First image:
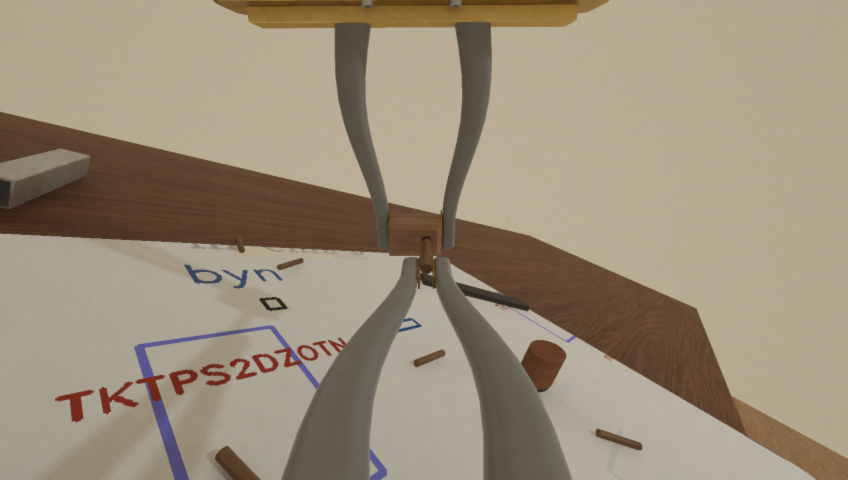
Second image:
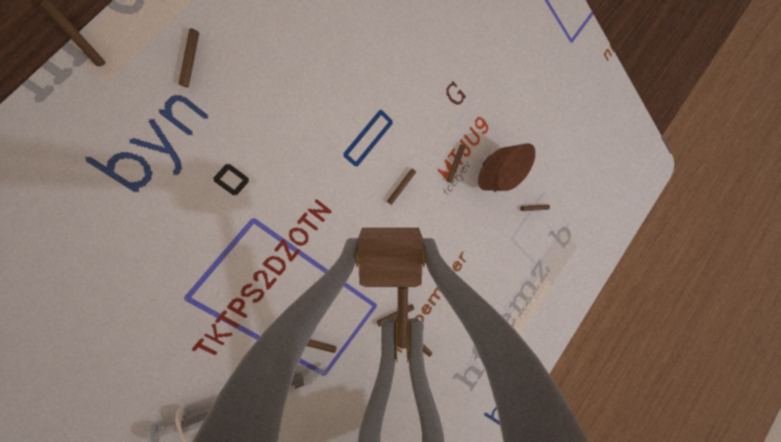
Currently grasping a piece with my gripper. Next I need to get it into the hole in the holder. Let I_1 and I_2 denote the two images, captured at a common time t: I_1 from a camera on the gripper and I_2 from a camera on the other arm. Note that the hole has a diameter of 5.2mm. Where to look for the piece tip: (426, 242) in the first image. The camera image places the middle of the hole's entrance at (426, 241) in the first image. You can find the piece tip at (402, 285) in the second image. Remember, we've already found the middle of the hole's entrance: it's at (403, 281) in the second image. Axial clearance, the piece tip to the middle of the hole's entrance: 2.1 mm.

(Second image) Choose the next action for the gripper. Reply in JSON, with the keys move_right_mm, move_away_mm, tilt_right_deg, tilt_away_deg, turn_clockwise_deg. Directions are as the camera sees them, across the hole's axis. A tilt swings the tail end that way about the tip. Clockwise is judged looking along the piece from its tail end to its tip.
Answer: {"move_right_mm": 0.0, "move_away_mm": 0.0, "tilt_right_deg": 0, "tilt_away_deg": 0, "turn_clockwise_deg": 0}
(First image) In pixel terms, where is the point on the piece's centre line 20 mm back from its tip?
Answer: (426, 258)
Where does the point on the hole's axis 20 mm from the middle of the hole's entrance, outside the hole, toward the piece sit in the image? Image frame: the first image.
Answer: (426, 256)
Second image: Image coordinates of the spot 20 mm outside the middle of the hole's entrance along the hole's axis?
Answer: (402, 321)
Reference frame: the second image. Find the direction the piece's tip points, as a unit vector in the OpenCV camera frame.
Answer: [0.00, -0.97, -0.23]
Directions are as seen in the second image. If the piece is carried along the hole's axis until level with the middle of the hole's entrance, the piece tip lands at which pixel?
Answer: (403, 281)
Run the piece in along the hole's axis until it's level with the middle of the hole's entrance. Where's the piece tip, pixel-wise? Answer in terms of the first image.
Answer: (426, 241)
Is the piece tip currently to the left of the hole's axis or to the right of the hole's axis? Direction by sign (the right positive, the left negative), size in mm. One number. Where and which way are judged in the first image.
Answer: 0.0
